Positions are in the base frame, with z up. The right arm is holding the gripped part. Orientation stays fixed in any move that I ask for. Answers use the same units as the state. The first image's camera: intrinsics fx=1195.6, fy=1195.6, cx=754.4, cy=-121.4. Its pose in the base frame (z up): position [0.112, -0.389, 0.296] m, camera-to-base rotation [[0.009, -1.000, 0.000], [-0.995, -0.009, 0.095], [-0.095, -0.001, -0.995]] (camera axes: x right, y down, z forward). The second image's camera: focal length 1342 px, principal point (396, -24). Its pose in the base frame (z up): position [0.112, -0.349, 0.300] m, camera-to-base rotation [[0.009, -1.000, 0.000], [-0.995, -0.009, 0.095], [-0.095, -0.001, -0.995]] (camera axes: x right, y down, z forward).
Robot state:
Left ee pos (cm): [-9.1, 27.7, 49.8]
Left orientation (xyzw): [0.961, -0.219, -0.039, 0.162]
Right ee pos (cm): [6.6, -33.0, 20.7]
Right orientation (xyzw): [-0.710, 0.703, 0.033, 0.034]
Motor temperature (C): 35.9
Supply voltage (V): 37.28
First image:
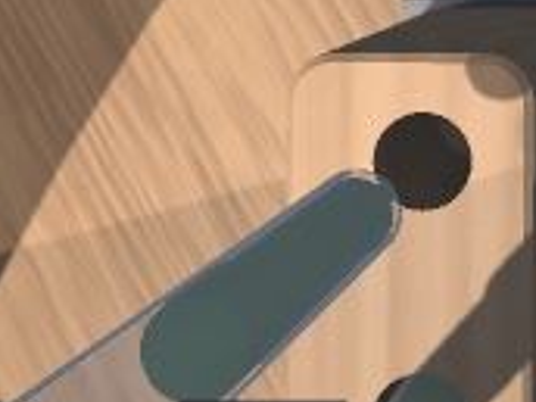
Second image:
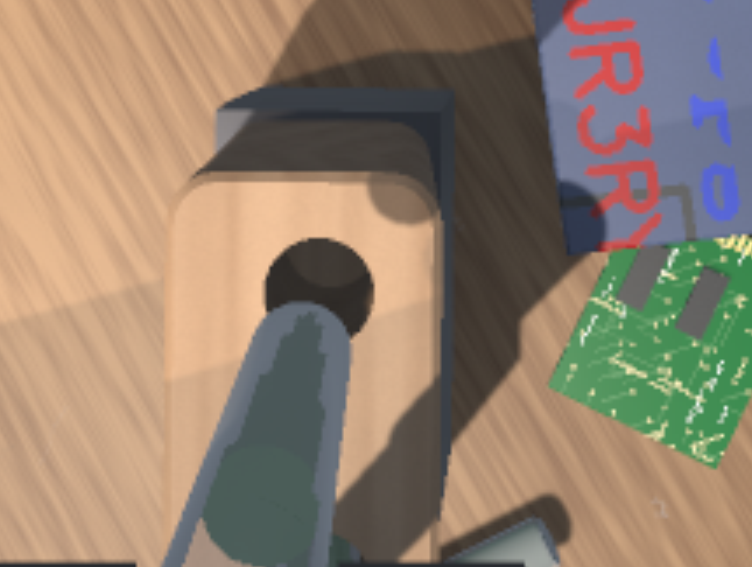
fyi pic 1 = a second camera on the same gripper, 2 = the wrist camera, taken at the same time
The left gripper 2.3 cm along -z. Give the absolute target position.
[-9.1, 27.7, 47.5]
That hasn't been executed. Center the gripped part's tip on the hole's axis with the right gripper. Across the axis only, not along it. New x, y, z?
[6.6, -33.0, 20.7]
